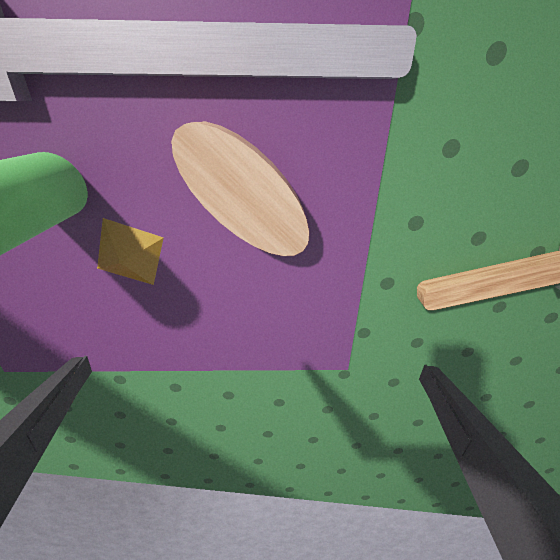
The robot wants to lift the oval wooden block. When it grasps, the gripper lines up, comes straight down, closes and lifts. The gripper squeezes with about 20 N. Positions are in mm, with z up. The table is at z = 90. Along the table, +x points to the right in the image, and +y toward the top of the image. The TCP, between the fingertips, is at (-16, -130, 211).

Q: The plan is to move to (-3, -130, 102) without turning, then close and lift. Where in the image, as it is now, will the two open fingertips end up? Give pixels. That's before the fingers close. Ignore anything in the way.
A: (202, 232) and (368, 240)

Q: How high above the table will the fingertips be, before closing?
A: 12 mm

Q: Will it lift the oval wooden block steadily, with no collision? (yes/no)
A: no
